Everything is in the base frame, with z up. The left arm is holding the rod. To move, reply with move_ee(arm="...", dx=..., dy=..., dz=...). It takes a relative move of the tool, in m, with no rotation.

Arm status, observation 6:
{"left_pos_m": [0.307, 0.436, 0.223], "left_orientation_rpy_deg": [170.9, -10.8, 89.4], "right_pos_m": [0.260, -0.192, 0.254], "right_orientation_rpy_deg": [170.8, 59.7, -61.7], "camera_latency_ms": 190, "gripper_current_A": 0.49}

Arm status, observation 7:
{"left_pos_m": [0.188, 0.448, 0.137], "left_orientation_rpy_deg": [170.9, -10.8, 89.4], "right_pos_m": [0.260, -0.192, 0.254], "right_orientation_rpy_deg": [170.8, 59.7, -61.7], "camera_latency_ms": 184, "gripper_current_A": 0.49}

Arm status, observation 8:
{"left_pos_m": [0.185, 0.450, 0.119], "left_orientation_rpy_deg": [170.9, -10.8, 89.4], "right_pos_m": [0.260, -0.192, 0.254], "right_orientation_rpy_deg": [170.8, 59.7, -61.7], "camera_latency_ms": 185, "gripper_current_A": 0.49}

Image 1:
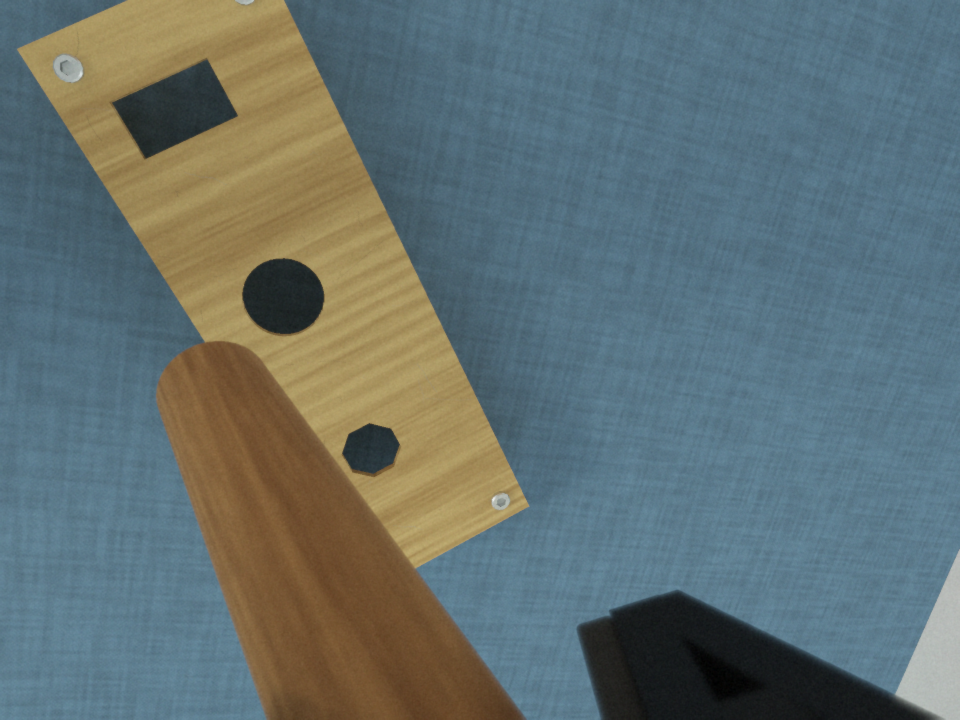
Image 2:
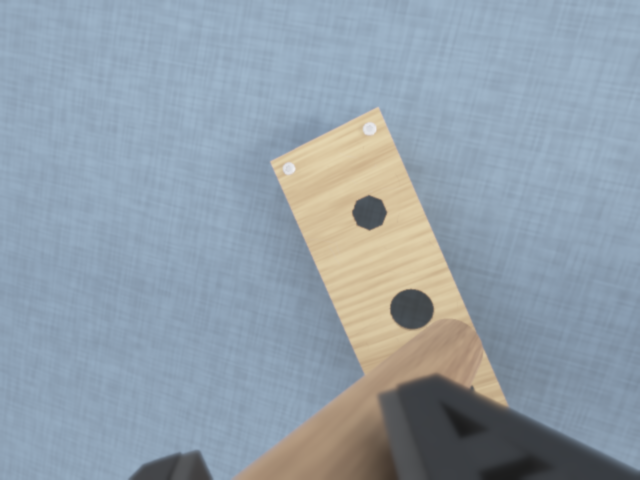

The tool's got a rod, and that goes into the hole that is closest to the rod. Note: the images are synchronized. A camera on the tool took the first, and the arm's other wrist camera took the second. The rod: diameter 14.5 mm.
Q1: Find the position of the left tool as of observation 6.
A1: [0.307, 0.436, 0.223]
